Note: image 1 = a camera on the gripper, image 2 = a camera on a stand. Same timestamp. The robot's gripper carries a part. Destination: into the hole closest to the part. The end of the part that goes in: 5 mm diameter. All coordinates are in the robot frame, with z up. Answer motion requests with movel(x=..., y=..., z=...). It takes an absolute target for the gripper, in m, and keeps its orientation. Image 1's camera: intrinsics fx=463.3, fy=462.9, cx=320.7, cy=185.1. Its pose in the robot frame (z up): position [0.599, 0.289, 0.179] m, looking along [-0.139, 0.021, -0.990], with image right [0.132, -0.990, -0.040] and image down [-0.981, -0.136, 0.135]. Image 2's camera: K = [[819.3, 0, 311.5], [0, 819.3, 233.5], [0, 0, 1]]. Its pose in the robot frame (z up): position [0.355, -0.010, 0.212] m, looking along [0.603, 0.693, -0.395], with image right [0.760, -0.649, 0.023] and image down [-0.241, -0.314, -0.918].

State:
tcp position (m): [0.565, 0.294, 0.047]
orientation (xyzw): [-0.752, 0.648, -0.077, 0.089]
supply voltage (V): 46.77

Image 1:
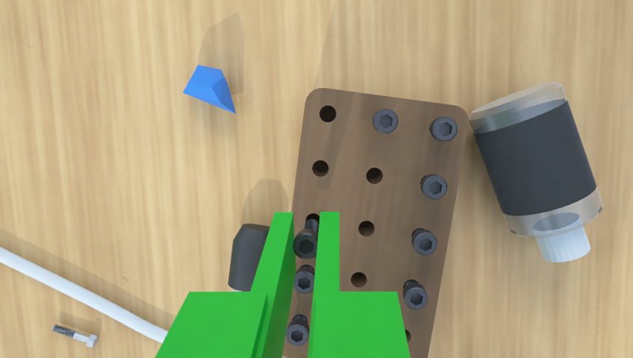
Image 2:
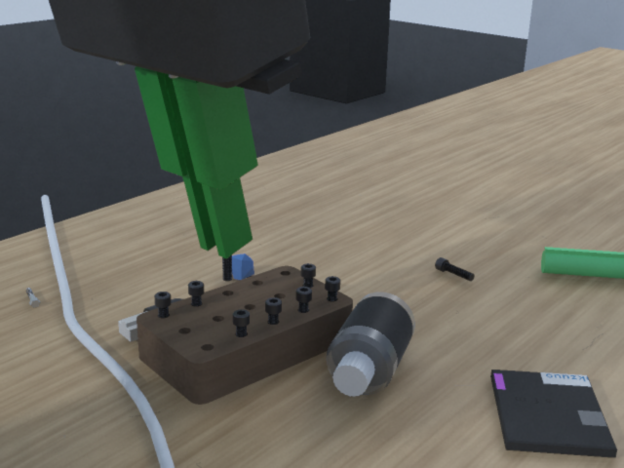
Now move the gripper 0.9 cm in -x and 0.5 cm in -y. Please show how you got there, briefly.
Now at [0.565, 0.294, 0.047]
Move by [-0.009, -0.005, 0.000]
x: 0.565 - 0.009 = 0.556
y: 0.294 - 0.005 = 0.289
z: 0.047 + 0.000 = 0.047
Final answer: movel(x=0.556, y=0.289, z=0.047)
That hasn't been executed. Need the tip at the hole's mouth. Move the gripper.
movel(x=0.565, y=0.294, z=0.039)
